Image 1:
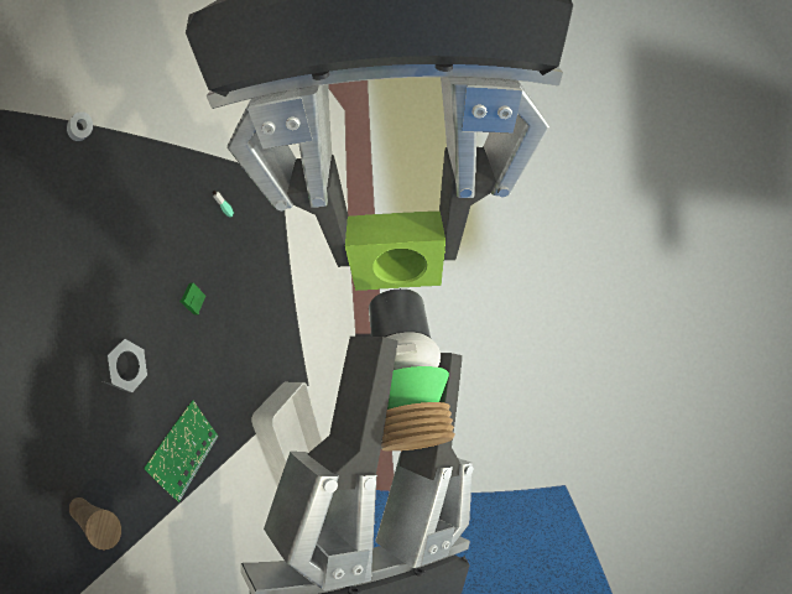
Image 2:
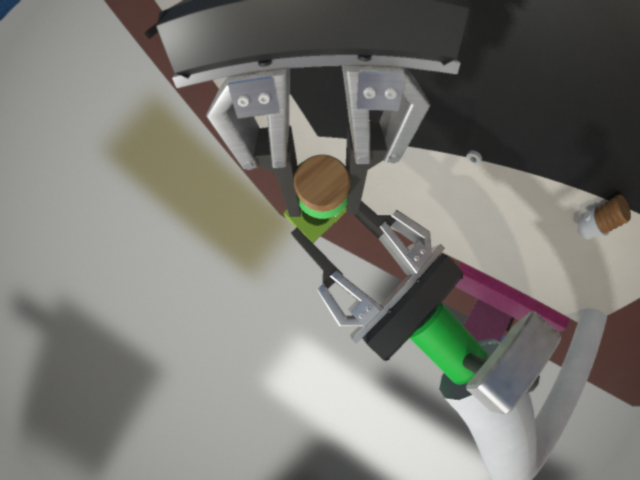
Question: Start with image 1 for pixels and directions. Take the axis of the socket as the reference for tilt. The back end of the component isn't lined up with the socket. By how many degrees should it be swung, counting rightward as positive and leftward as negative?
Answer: -5°
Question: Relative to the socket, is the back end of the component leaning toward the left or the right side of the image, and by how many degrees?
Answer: Toward the right side, 5 degrees
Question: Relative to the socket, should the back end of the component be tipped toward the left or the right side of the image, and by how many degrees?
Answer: Toward the left side, 5 degrees
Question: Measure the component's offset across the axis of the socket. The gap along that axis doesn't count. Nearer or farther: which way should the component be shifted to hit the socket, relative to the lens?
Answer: Farther
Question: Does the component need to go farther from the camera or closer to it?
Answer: Farther from the camera, by 2 mm.
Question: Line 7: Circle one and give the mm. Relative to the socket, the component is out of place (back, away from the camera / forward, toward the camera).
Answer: Forward, toward the camera, 2 mm
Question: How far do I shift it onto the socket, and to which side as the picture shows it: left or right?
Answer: 3 mm to the right
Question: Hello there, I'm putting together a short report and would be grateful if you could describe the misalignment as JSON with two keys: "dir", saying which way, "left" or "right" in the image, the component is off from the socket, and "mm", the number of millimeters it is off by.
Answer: {"dir": "left", "mm": 3}
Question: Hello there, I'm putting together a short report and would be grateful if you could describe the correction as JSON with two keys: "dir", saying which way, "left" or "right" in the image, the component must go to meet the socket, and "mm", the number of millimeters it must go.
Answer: {"dir": "right", "mm": 3}
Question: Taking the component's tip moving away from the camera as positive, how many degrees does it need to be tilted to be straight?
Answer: 2°
